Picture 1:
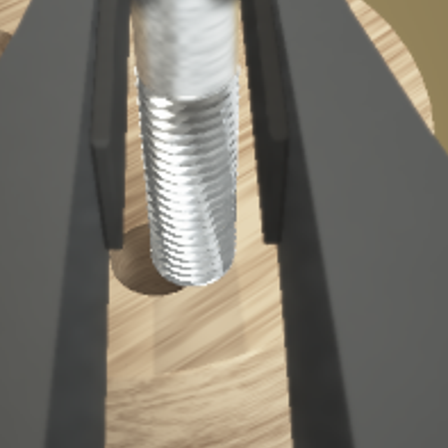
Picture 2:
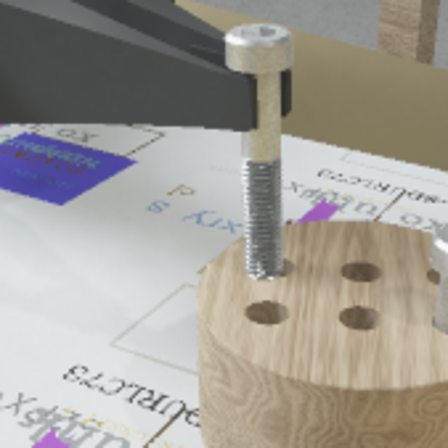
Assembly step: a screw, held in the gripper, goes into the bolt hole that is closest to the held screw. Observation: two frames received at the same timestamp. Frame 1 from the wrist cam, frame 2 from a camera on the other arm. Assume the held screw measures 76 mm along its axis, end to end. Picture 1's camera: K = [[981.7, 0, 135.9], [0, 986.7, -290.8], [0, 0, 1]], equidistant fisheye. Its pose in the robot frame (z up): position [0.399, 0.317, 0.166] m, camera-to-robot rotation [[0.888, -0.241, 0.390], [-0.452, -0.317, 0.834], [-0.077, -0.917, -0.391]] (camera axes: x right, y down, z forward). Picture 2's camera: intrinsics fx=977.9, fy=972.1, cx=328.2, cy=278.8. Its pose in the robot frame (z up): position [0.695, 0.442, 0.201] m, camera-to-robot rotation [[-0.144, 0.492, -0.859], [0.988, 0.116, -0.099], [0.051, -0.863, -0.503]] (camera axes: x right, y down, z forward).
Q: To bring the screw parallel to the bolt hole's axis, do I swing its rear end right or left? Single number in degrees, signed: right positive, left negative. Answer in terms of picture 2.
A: 2
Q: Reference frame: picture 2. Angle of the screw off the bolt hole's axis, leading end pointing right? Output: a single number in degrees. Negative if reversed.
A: 2
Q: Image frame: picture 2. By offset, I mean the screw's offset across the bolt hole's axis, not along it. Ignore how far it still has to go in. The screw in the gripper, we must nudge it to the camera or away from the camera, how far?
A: Away from the camera, 4 mm.
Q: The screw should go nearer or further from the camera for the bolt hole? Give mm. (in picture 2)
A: Further, 4 mm.
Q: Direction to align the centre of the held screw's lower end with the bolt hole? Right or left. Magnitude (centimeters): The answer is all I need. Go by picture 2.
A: 0.3 cm right
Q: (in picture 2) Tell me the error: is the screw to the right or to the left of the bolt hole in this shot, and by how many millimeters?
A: To the left, 3 millimeters
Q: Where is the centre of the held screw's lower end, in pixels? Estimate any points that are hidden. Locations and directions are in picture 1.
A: (193, 254)
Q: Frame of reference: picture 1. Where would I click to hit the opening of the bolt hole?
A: (157, 257)
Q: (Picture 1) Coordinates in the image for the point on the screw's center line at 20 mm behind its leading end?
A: (190, 169)
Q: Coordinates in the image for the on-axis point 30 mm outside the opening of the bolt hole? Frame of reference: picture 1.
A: (141, 117)
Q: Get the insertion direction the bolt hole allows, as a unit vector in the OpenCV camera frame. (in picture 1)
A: [0.08, 0.92, 0.39]
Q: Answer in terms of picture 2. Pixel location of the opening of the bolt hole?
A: (274, 266)
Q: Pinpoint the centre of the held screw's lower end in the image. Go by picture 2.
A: (264, 271)
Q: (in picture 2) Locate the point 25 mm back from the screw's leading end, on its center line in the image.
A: (262, 199)
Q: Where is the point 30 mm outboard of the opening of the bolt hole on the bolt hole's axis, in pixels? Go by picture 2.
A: (276, 180)
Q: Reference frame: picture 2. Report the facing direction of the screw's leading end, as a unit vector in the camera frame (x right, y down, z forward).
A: [-0.01, 0.86, 0.50]
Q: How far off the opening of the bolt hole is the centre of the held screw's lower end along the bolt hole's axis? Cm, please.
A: 0.0 cm
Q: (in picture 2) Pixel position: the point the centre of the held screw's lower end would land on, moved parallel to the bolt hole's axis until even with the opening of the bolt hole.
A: (264, 272)
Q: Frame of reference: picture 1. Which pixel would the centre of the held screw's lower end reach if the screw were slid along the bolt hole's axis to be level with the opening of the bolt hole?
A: (193, 256)
